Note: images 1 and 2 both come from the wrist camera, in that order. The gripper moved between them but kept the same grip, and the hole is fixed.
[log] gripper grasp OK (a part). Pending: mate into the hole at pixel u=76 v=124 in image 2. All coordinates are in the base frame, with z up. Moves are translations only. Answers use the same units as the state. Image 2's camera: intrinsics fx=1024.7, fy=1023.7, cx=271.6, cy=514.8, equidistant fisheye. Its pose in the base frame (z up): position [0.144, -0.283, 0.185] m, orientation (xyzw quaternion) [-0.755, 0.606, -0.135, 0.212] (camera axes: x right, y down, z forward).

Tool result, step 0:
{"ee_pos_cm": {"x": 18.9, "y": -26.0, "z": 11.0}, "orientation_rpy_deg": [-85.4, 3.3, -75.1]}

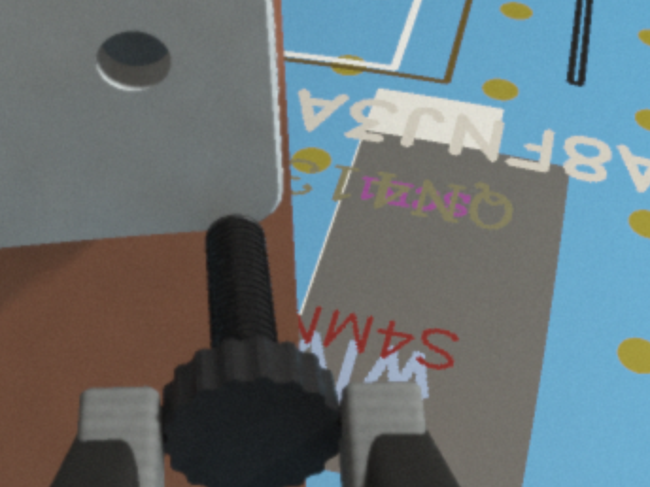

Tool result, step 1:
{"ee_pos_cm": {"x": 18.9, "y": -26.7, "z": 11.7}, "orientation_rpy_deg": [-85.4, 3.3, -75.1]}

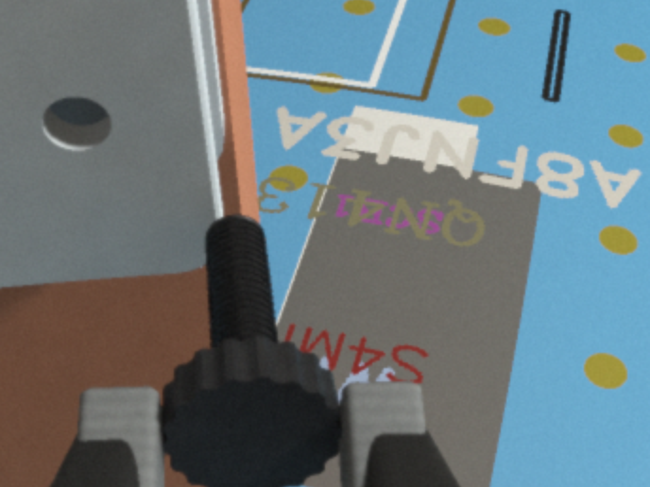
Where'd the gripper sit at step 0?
{"x": 18.9, "y": -26.0, "z": 11.0}

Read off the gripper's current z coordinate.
11.7

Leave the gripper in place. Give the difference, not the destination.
{"x": 0.0, "y": 0.0, "z": 0.0}
